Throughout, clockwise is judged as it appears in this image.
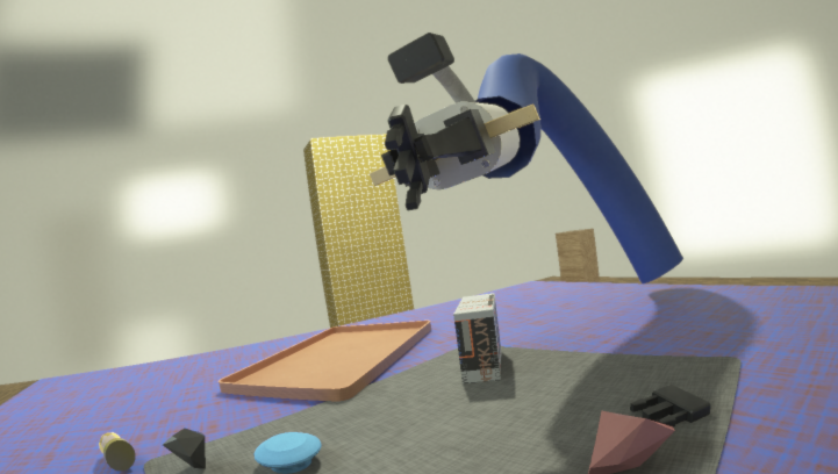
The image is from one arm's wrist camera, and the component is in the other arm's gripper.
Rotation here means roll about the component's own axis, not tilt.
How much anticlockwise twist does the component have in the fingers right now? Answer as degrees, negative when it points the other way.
-15
